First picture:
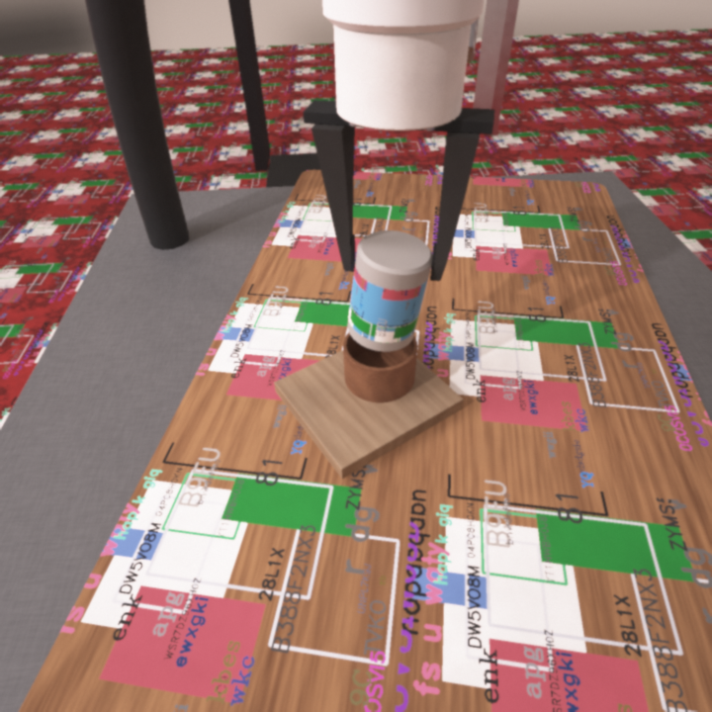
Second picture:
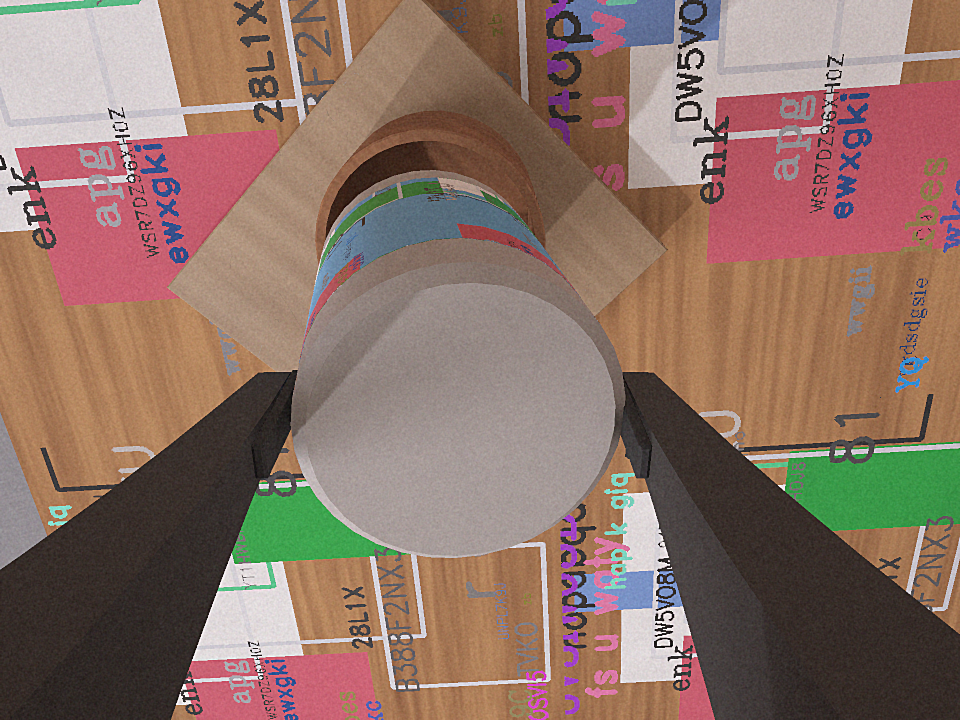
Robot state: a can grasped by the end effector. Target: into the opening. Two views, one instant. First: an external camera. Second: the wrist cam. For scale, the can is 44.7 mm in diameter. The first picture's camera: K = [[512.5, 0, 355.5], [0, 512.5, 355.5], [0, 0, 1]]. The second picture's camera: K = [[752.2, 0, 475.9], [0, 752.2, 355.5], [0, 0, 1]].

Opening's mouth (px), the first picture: (380, 343)
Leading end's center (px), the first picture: (380, 330)
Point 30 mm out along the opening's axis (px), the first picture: (380, 309)
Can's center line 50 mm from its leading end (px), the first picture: (392, 268)
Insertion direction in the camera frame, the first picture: [0.02, 0.73, 0.69]
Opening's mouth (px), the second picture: (430, 248)
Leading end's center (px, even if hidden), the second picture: (429, 277)
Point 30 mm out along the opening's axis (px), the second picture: (421, 294)
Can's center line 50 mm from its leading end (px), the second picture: (453, 384)
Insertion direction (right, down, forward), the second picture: [0.00, -0.42, 0.91]
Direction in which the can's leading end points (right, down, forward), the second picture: [-0.13, -0.41, 0.90]
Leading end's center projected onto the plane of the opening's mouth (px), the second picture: (432, 256)
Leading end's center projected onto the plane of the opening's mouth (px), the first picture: (380, 345)
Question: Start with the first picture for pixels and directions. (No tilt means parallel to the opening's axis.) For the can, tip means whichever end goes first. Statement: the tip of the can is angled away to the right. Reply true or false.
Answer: false
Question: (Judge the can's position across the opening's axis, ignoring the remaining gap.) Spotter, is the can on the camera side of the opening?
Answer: Yes
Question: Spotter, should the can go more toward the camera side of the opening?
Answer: No
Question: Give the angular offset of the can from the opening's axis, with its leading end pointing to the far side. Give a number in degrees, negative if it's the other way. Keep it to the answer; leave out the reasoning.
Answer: 1
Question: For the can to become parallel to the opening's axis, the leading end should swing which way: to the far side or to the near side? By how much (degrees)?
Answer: Near side, 1°
